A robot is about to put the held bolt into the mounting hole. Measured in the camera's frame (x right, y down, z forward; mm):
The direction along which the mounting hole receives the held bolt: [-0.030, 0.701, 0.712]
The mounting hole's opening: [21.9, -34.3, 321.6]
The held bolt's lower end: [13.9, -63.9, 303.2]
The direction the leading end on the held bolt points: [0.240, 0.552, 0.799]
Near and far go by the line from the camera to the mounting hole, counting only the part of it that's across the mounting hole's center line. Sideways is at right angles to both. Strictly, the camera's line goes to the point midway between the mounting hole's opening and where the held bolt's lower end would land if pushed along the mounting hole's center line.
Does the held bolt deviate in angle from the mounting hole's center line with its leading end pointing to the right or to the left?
right
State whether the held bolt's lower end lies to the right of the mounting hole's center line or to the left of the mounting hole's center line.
left
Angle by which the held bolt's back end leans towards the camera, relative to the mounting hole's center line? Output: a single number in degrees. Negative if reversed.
+11
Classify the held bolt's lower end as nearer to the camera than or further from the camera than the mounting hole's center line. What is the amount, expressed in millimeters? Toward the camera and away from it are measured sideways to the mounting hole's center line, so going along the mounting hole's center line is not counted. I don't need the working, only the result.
7 mm further
